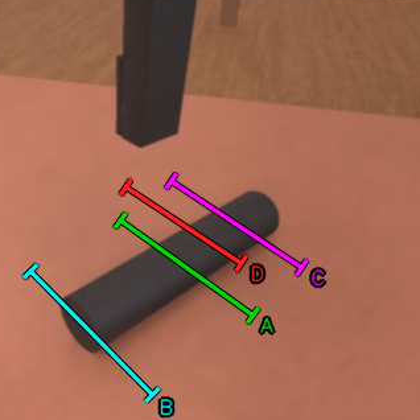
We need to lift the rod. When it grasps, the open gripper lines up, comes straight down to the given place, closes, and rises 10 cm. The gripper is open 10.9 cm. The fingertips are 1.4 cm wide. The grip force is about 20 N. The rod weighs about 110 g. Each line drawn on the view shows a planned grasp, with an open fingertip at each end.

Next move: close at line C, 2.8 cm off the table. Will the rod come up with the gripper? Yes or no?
No
